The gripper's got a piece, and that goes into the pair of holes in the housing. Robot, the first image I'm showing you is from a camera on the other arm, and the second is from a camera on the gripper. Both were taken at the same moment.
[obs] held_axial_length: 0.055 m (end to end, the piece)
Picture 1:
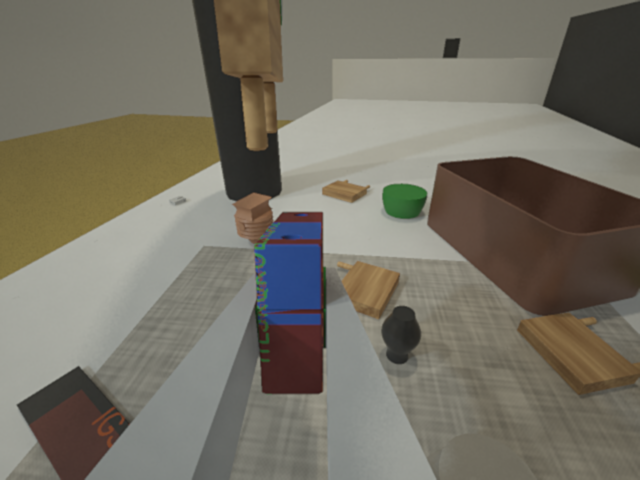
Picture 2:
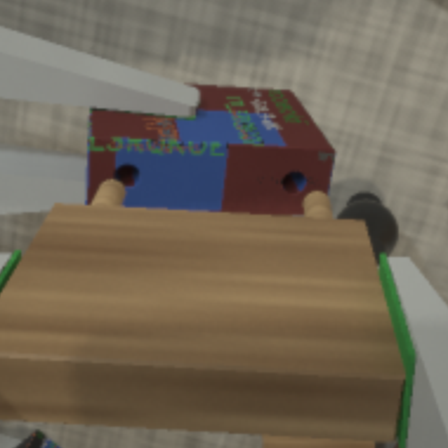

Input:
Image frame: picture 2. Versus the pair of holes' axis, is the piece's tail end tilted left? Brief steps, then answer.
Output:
Leading end at (214, 196)
50 mm back along its center line: (189, 373)
If it were straight, that would be at (269, 377)
The difference has a component of 74.6 px left
At about 8.32 px/mm, that's 74.6 / 8.32 = 9.0 mm
Its tail end leans asin(9.0 / 50) = 10° that way, so its leading end points right
So: yes
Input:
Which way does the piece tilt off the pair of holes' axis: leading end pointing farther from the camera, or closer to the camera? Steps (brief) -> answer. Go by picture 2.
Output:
Leading end at (214, 196)
50 mm back along its center line: (189, 373)
If it were straight, that would be at (269, 377)
The difference has a component of 22.8 px closer to the camera
At about 6.49 px/mm, that's 22.8 / 6.49 = 3.5 mm
Its tail end leans asin(3.5 / 50) = 4° that way, so its leading end points farther from the camera
So: farther
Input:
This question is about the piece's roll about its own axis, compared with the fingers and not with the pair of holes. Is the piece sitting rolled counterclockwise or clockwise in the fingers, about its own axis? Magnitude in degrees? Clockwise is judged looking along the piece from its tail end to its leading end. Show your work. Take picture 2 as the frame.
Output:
Across its leading end, its midline runs from (99, 189) to (329, 202)
Square in the fingers, that would run from (100, 195) to (329, 197)
So it's rolled about 3° clockwise
So: clockwise, 3 degrees
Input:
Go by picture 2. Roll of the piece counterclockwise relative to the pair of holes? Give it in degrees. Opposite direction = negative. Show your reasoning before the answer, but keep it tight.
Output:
Across its leading end, its midline runs from (99, 189) to (329, 202)
Matched to the pair of holes, that would run from (100, 182) to (328, 209)
So it's rolled about 4° counterclockwise
So: 4
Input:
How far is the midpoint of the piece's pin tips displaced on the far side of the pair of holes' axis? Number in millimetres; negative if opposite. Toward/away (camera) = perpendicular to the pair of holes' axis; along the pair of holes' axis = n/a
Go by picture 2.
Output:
-9.4
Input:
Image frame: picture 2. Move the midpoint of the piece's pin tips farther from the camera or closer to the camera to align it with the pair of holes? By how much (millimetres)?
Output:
farther, 9.4 mm
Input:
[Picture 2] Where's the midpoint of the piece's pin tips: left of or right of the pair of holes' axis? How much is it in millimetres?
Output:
left, 0.6 mm
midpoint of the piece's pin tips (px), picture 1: (265, 139)
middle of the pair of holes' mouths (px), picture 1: (297, 223)
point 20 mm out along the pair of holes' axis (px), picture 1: (296, 160)
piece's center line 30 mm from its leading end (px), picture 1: (256, 16)
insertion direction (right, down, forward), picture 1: [0.00, 0.97, 0.23]
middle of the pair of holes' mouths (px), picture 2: (212, 179)
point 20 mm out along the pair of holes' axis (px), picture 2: (226, 222)
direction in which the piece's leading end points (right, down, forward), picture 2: [0.03, -0.40, 0.91]
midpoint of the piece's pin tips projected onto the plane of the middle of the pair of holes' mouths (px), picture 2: (198, 142)
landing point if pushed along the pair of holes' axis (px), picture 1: (269, 226)
